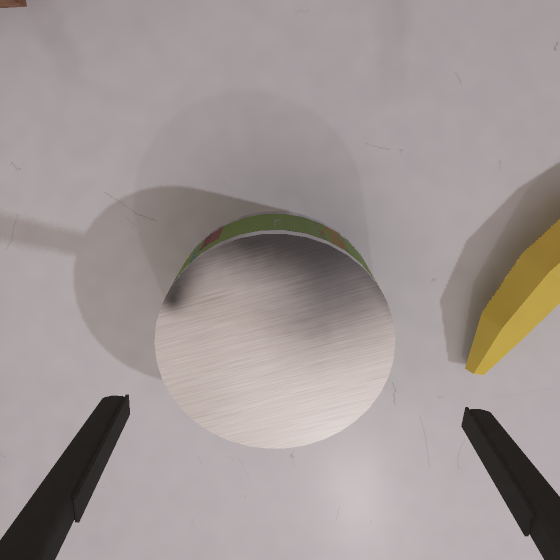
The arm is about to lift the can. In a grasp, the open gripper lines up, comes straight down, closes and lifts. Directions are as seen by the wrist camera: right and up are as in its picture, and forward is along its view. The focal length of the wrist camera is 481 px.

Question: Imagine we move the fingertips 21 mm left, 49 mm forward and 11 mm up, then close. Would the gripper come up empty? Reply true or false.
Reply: true
